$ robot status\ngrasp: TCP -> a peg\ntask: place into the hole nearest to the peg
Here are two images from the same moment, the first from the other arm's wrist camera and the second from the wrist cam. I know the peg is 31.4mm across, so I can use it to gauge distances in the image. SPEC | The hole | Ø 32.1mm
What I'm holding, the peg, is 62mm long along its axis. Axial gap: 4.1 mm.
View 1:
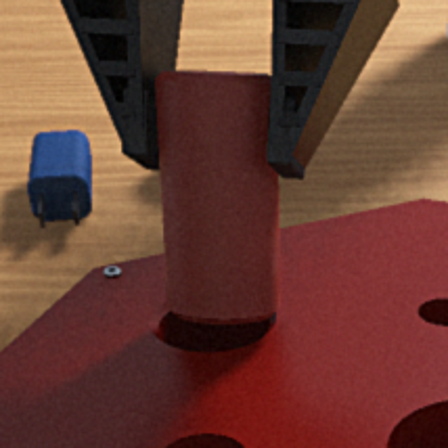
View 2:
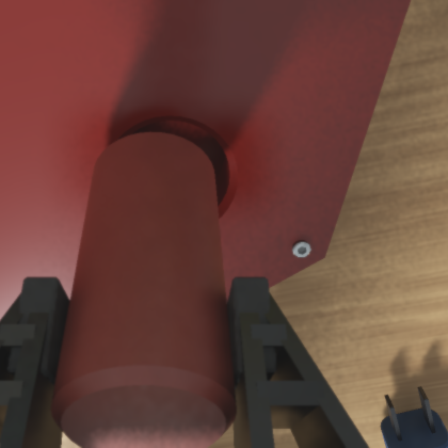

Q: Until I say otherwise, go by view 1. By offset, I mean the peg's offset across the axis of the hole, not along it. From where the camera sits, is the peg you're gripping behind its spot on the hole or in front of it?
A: In front
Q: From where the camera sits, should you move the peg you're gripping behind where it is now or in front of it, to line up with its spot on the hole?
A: Behind
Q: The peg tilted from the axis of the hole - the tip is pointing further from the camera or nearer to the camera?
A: nearer
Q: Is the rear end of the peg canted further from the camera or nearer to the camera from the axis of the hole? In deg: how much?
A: further, 16°
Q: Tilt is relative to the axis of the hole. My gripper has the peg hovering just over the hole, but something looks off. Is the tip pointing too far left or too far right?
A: Too far left.
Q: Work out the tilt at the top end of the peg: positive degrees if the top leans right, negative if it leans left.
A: +4°
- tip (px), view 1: (224,312)
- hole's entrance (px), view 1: (213,318)
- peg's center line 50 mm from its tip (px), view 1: (218,122)
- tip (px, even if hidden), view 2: (154,175)
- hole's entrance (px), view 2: (170,179)
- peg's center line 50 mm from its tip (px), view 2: (146,357)
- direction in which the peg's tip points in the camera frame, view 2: [-0.01, -0.60, 0.80]
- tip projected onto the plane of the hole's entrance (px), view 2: (154,168)
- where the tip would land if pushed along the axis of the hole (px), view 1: (225,325)
